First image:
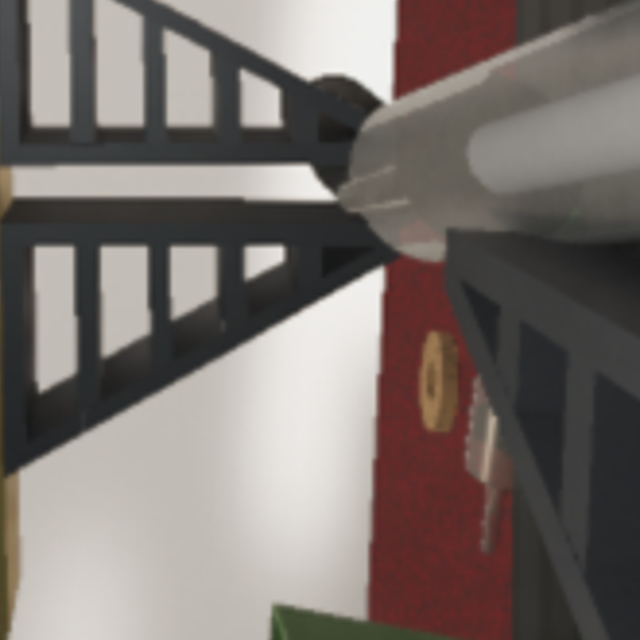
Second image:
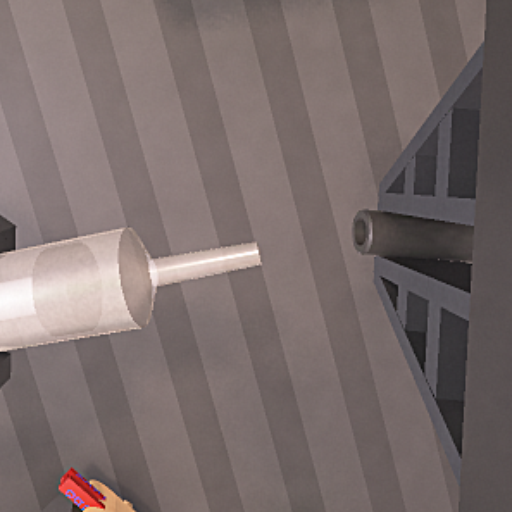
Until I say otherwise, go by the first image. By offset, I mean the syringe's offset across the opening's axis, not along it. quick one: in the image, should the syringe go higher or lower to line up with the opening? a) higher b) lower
b
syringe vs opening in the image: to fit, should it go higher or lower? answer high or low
low
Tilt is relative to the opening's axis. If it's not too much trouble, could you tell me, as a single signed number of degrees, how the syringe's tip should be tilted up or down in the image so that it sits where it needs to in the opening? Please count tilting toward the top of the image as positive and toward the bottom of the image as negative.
+17°
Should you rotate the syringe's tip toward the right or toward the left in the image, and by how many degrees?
Toward the right, 15°
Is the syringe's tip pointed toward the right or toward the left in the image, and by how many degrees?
Toward the left, 15°
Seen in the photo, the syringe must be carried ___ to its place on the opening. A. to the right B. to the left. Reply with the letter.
A
